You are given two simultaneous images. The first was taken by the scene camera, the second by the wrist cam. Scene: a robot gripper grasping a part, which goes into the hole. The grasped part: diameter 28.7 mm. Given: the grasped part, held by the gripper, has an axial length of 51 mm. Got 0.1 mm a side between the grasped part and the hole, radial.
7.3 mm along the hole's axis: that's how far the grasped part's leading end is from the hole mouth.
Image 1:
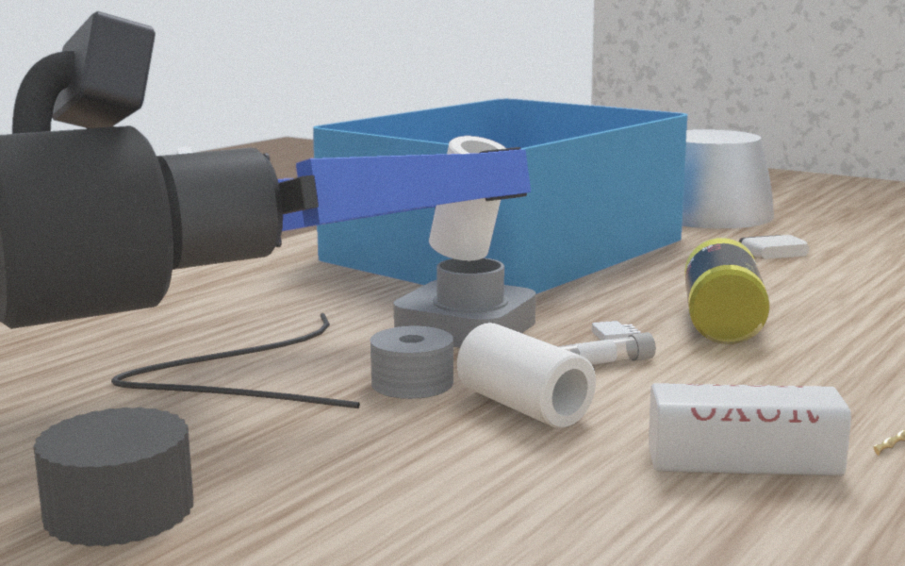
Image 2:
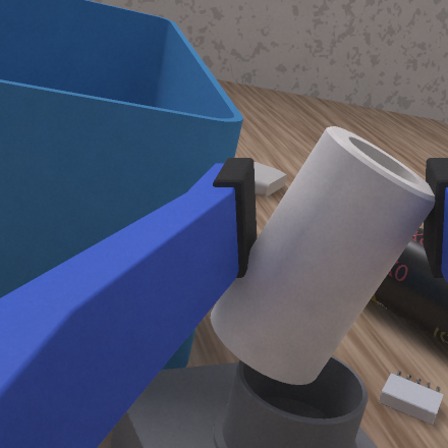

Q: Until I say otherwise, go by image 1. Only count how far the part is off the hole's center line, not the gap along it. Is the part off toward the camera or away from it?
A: away
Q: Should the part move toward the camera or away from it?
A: toward
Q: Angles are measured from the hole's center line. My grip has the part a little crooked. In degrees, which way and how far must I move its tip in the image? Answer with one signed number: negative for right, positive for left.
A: -11.6°
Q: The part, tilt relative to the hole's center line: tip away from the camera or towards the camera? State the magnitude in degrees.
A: 13.3° away
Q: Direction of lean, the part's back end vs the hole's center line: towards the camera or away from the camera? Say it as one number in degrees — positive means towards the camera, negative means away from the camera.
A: 13.3
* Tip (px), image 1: (458, 245)
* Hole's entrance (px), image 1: (470, 265)
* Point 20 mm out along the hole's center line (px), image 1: (470, 223)
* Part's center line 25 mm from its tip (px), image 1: (469, 198)
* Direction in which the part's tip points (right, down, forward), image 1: [-0.19, 0.86, 0.48]
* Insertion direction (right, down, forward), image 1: [0.01, 0.96, 0.27]
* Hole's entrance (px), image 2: (303, 379)
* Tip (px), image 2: (265, 341)
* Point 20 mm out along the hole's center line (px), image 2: (324, 305)
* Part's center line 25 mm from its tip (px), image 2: (322, 255)
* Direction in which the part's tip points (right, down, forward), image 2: [-0.53, 0.82, 0.21]
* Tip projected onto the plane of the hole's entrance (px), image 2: (258, 368)
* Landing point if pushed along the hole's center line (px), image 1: (458, 260)
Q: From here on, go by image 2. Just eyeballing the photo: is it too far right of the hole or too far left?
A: It's too far left.
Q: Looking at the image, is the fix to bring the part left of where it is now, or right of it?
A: The fix is to bring it right.
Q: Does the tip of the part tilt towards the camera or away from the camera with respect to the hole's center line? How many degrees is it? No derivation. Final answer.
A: 4.5° towards
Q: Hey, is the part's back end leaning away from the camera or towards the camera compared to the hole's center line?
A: Away
